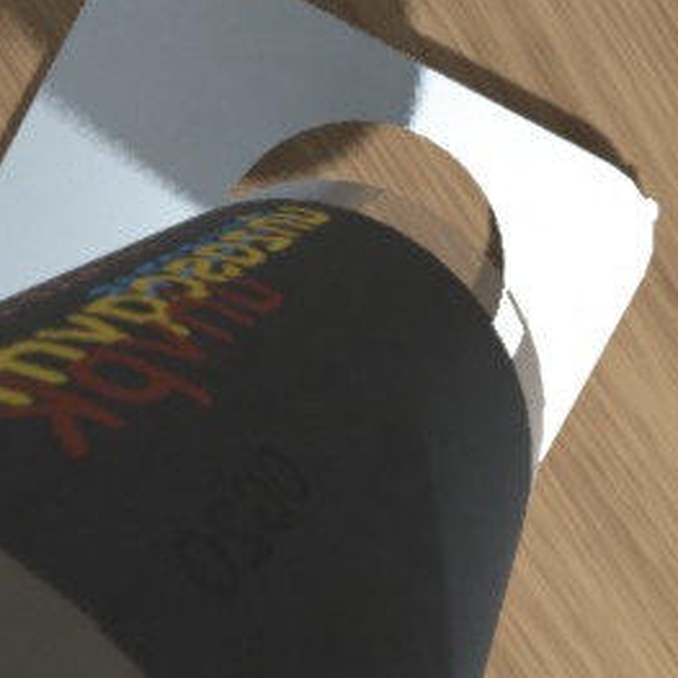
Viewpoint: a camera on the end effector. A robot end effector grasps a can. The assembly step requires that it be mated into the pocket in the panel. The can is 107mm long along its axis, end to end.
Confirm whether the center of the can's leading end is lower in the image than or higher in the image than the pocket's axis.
higher
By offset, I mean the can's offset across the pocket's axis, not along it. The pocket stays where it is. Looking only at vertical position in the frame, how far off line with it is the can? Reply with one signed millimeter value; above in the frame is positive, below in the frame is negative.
+6.1 mm
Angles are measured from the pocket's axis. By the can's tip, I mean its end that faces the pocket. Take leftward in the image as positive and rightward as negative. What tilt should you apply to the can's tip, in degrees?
12°
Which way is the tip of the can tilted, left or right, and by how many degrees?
Right, 12 degrees
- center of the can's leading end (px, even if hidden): (334, 389)
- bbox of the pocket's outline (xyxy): [211, 121, 505, 410]
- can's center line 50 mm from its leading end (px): (144, 610)
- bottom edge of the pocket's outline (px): (359, 411)
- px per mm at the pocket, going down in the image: 4.6
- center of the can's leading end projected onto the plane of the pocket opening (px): (377, 238)
